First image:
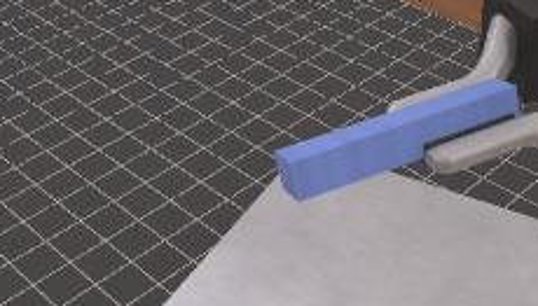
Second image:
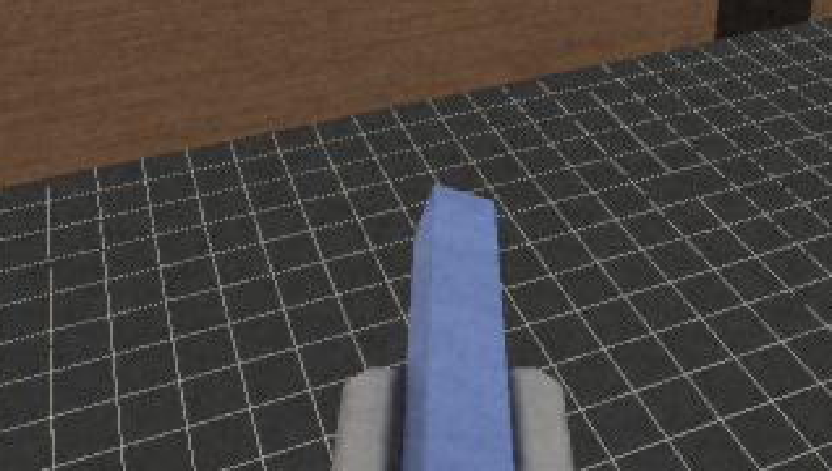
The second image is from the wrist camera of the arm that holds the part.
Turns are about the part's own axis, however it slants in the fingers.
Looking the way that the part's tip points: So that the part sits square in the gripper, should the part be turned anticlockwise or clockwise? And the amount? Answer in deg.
Anticlockwise, 19°
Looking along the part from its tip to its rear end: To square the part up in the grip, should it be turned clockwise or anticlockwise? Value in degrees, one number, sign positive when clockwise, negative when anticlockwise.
19
